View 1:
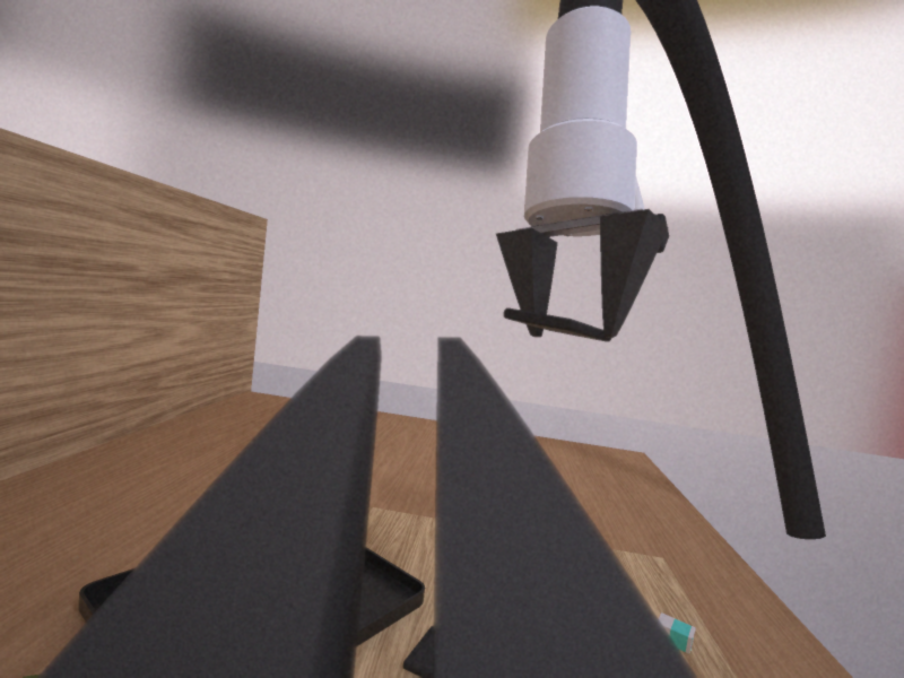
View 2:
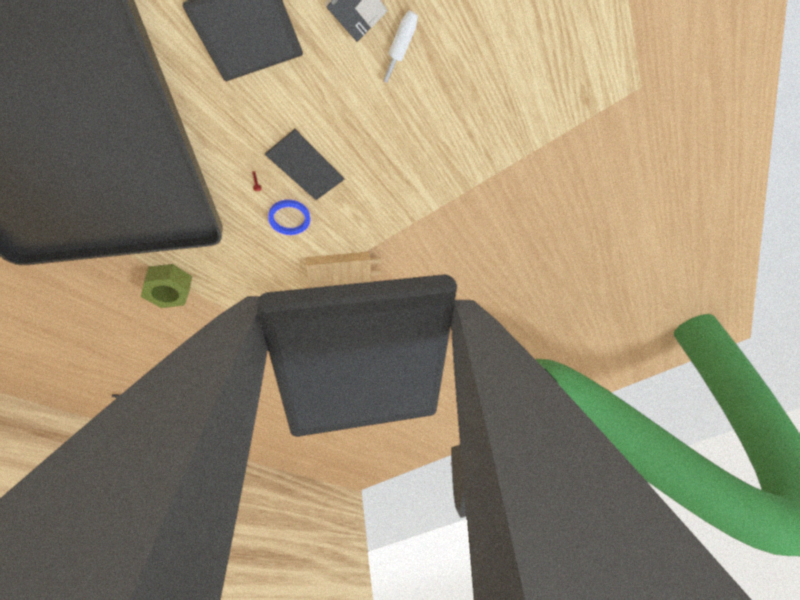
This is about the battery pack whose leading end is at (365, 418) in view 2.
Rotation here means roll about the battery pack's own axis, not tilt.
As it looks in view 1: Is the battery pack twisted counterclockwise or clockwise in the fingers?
clockwise
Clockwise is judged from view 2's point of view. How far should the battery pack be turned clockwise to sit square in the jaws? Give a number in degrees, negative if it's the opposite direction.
10
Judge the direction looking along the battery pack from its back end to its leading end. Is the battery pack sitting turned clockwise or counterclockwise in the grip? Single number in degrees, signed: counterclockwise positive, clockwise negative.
10
